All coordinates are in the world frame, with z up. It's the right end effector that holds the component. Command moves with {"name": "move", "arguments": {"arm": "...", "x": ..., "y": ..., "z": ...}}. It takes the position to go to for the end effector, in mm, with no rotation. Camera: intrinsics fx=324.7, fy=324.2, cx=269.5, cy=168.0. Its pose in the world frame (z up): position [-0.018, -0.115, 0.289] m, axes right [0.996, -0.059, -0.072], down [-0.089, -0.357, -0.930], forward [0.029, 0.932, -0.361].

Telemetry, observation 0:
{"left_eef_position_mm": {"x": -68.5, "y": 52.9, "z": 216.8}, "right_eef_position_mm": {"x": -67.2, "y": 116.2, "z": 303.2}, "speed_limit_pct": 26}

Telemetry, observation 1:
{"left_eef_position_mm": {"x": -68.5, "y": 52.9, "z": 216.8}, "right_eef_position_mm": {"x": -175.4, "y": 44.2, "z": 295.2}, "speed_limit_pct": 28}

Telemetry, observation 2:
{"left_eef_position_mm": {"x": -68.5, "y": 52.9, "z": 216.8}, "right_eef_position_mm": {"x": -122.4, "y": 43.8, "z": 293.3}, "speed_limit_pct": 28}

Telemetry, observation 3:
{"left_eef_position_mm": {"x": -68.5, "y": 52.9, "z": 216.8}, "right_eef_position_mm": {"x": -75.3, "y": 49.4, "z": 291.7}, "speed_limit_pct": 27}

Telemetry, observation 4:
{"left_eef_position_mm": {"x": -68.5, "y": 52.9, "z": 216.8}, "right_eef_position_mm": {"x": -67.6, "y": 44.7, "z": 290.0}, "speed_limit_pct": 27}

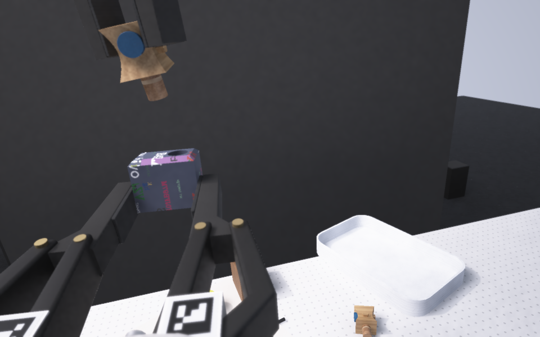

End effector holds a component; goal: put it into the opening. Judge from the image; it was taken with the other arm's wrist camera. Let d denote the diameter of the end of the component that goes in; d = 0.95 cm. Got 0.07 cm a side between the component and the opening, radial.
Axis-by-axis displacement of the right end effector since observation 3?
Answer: {"x": 7.7, "y": -4.7, "z": -1.7}
